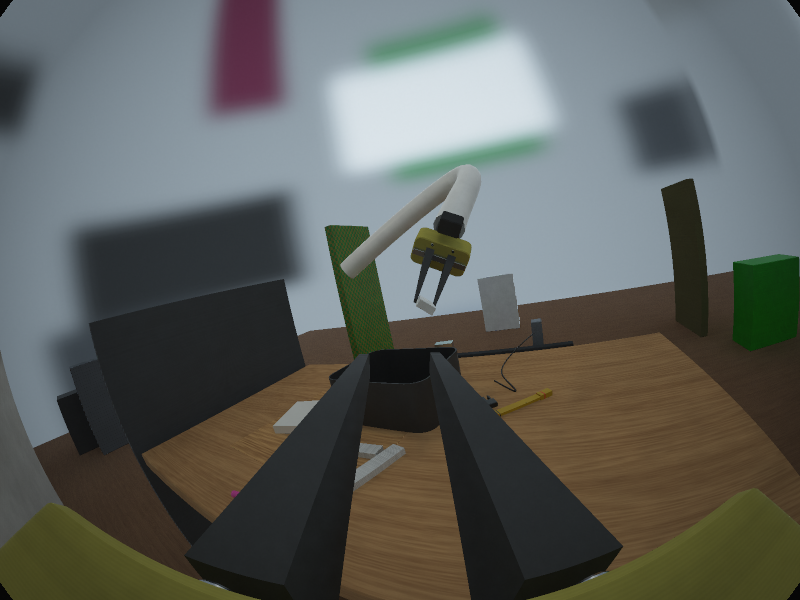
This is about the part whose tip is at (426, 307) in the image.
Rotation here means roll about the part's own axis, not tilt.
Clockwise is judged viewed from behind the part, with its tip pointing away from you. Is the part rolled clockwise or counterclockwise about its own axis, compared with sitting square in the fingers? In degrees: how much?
Counterclockwise, 12°
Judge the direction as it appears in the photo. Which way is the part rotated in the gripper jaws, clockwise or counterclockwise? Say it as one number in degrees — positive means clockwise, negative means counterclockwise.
+12
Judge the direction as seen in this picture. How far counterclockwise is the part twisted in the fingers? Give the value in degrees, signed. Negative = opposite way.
-12
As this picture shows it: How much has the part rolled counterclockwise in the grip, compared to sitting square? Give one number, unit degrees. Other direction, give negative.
-12
